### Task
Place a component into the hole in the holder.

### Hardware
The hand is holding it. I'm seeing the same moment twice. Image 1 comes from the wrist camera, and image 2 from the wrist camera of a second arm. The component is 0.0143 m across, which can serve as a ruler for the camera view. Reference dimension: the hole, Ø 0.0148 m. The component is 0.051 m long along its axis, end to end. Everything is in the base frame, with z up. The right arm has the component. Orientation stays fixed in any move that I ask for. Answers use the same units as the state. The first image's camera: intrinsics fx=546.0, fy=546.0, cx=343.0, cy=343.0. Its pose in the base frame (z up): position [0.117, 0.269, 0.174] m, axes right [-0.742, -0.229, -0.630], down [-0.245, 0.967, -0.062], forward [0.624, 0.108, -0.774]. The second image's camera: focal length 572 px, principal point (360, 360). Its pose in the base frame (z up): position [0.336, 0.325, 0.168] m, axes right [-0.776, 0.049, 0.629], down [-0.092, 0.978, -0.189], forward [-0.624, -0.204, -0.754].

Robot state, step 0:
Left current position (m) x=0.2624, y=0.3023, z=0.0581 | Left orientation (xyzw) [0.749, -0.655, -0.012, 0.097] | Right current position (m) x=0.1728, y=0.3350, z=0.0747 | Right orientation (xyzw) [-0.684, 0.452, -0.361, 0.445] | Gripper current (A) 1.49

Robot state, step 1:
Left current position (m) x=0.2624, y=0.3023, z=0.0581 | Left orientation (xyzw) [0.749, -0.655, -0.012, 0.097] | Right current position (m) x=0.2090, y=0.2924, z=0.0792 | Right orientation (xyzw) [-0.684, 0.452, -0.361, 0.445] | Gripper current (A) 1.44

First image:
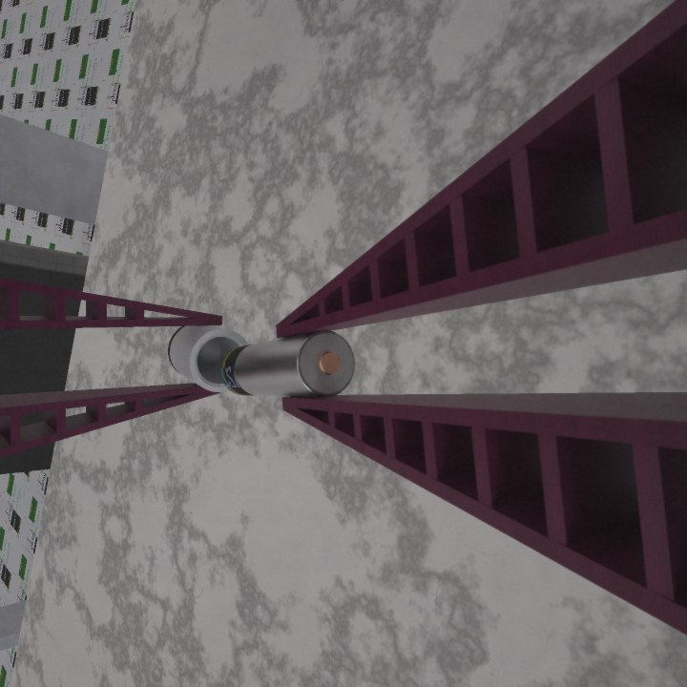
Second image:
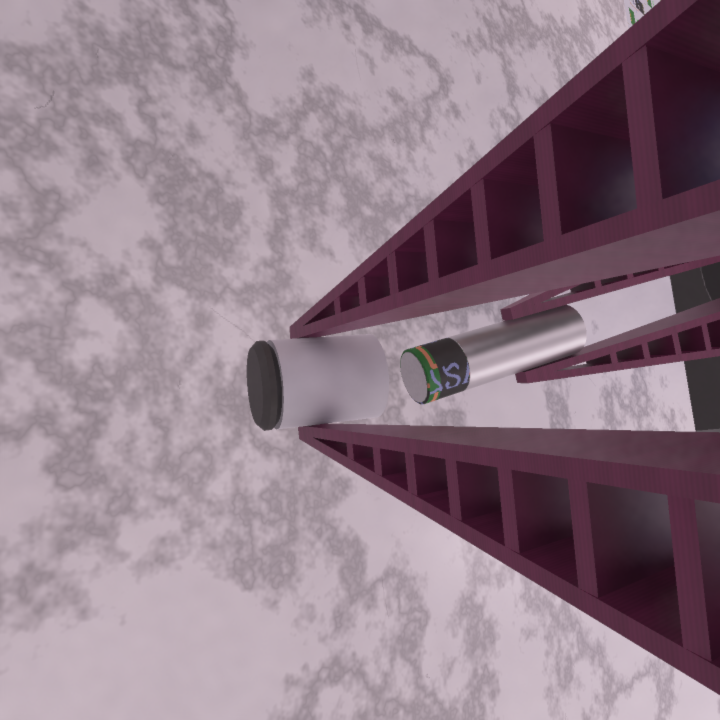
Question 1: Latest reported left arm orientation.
[0.749, -0.655, -0.012, 0.097]

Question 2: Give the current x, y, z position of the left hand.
x=0.2624, y=0.3023, z=0.0581

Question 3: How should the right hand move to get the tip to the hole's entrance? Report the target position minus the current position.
x=0.0124, y=0.0003, z=-0.0013
